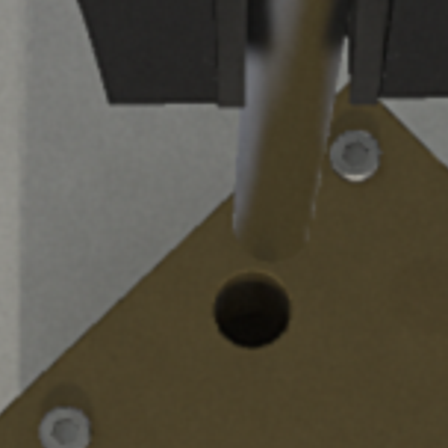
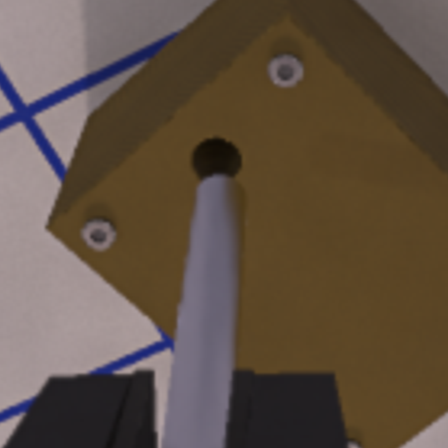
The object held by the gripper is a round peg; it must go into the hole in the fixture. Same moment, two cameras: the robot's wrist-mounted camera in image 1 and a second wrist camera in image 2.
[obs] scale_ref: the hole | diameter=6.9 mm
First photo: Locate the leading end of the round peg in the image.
[272, 223]
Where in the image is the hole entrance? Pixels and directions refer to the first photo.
[252, 309]
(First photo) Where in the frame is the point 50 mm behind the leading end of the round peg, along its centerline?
[292, 44]
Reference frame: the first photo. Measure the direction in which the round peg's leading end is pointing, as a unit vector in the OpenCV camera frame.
[-0.03, 0.18, 0.98]
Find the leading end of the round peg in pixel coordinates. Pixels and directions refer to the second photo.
[220, 199]
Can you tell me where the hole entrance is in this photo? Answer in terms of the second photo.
[216, 161]
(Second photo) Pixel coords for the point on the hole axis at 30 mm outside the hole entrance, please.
[201, 273]
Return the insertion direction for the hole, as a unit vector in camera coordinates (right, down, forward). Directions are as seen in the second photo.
[-0.01, -0.39, 0.92]
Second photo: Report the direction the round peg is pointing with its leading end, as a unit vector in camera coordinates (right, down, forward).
[-0.02, -0.39, 0.92]
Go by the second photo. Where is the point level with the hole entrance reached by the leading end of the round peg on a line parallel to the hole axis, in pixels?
[228, 137]
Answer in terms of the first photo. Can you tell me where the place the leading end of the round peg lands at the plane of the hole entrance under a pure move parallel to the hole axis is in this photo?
[270, 270]
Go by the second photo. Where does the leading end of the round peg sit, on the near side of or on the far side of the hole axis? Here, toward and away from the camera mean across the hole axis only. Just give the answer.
Near side
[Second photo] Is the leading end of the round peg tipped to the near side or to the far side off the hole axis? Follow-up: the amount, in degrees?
0 deg
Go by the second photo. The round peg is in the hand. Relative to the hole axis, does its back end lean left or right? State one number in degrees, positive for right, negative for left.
1
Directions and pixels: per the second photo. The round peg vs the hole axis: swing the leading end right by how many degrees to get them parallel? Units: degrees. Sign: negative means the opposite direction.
1
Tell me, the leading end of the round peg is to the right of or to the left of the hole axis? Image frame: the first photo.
Right
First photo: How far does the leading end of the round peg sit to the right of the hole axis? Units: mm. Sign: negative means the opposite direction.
1.6
